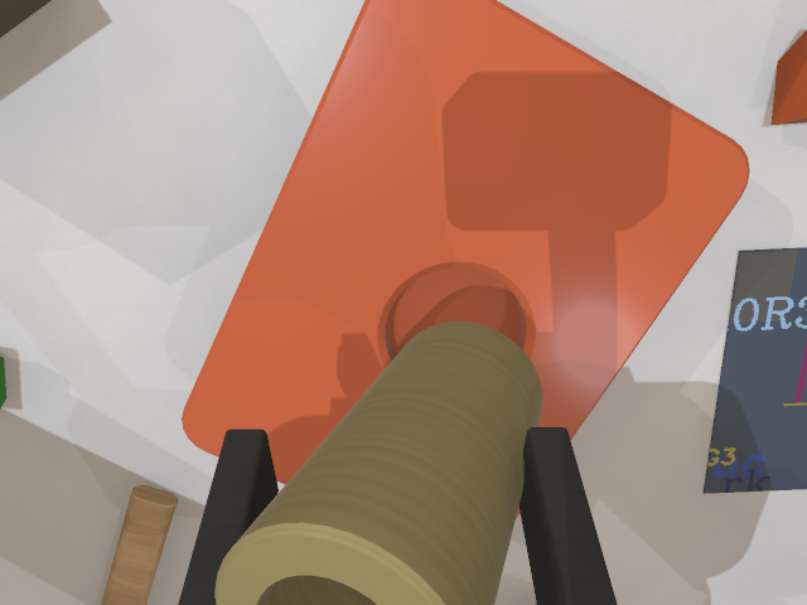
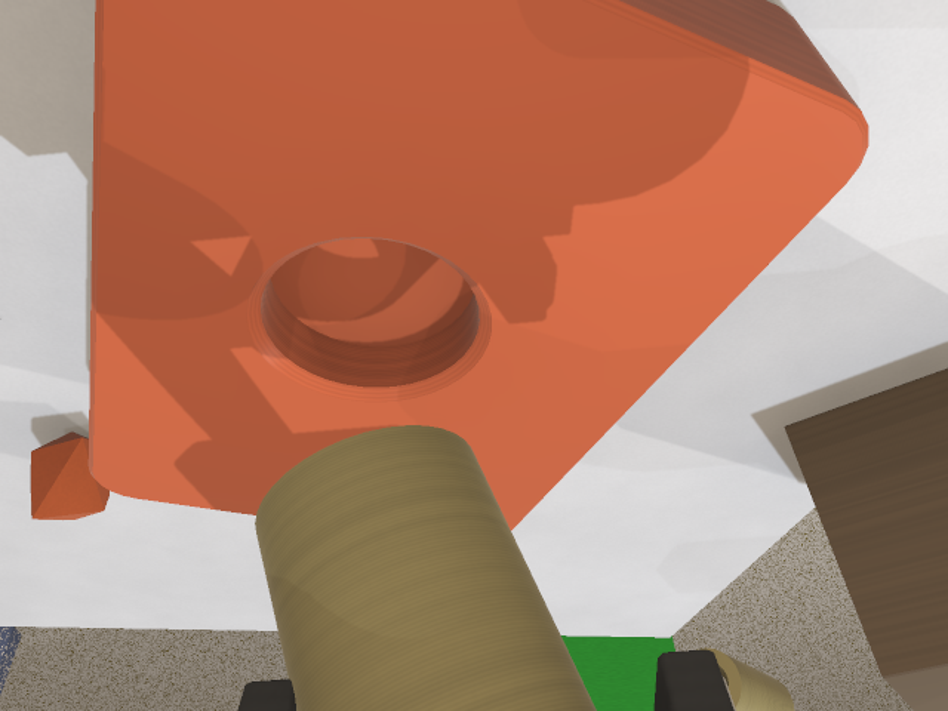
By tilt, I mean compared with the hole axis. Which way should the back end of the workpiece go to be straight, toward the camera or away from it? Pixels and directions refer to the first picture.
Away from the camera, by 5°.
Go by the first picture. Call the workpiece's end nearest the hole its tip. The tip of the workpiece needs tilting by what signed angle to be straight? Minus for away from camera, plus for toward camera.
+5°
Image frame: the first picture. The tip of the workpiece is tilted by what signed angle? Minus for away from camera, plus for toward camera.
-5°
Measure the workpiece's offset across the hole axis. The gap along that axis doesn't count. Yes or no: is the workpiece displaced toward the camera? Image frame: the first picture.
Yes
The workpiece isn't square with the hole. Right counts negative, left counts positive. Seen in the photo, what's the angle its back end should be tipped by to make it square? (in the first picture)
-19°
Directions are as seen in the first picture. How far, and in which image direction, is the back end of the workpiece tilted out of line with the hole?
19° to the left
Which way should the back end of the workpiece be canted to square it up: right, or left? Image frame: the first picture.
It should be canted right.
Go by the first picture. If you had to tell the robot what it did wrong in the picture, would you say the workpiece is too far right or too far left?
I'd say it's too far left.
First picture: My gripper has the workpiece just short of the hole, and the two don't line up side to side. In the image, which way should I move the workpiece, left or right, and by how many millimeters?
Right, 1 mm
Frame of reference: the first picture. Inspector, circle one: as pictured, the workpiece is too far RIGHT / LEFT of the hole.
Left
